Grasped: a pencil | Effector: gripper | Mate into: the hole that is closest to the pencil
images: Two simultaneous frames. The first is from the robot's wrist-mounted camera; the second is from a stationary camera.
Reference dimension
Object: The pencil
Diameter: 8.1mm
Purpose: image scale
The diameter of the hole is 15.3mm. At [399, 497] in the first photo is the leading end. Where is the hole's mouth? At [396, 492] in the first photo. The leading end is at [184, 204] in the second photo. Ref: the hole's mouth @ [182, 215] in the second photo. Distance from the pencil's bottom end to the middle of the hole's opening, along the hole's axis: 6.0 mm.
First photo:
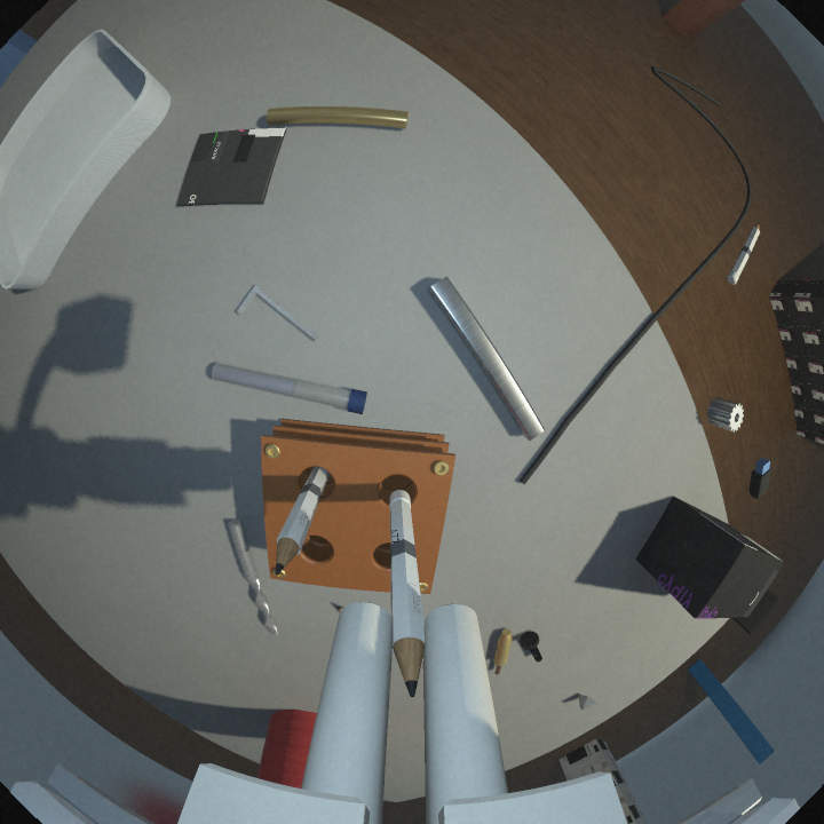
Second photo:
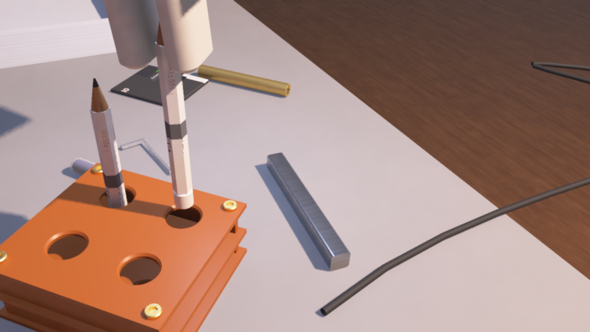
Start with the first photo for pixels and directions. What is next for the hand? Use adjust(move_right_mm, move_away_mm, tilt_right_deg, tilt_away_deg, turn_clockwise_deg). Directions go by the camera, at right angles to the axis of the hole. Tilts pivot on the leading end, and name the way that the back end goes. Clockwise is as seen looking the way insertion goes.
adjust(-1.0, 0.4, 1, 0, 0)
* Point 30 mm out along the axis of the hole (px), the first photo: [399, 530]
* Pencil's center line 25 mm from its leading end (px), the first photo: [401, 531]
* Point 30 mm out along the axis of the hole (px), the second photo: [177, 159]
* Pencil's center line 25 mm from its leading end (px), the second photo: [179, 157]
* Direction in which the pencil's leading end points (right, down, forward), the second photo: [-0.03, 0.81, 0.58]
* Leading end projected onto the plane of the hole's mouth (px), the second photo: [185, 215]
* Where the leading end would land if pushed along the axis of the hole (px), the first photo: [399, 491]
